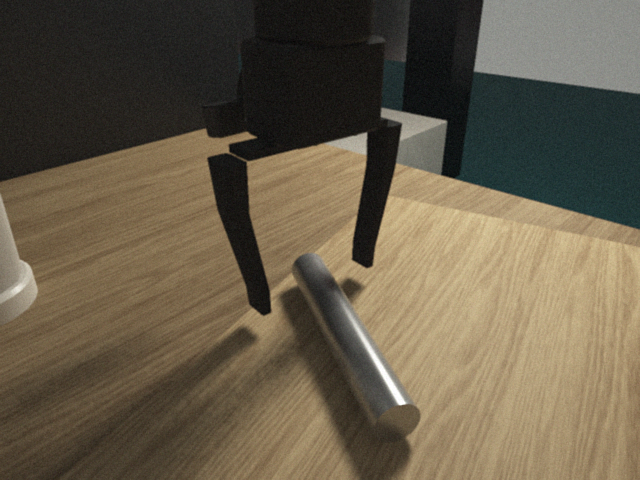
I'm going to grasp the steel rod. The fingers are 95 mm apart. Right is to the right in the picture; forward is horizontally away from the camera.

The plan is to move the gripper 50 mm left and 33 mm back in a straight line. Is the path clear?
No.
